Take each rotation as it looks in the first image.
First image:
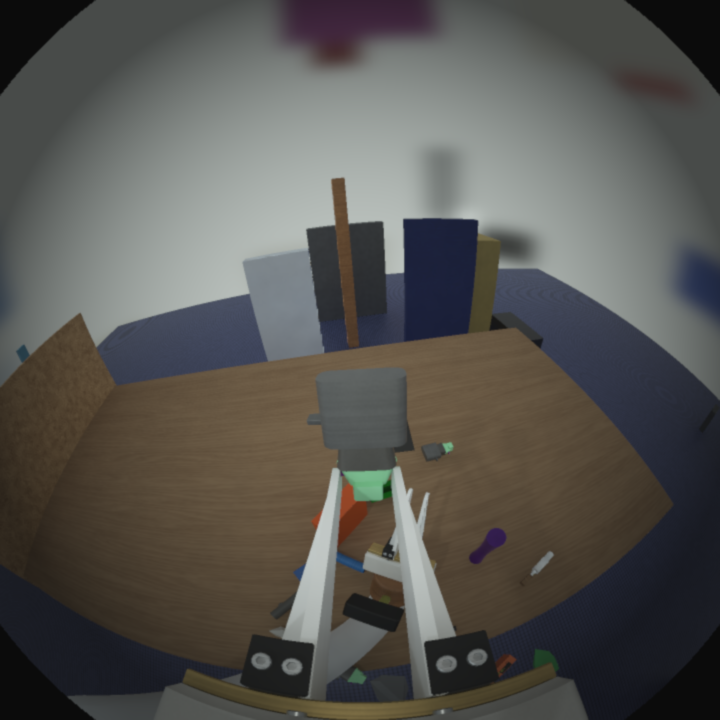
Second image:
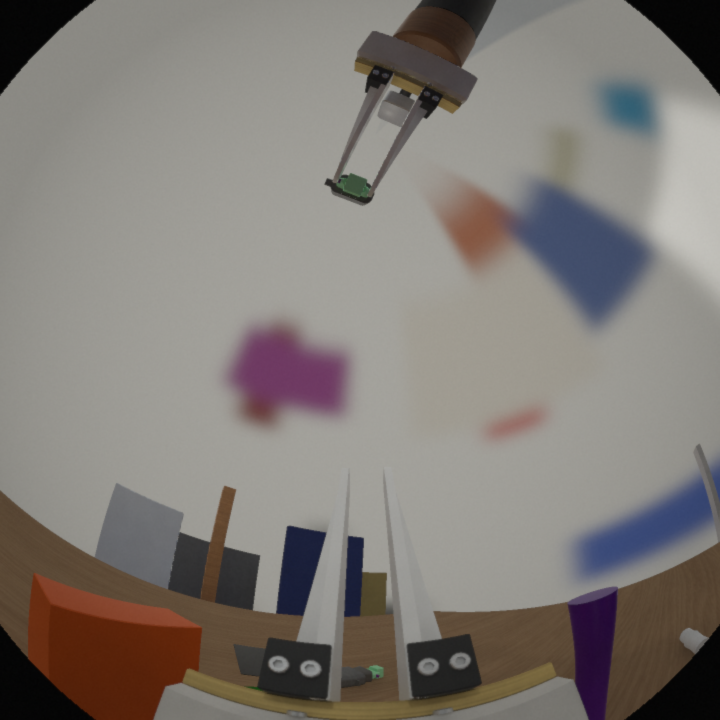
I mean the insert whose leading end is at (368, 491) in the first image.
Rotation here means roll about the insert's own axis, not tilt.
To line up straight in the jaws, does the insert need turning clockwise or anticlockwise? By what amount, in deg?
1 deg anticlockwise
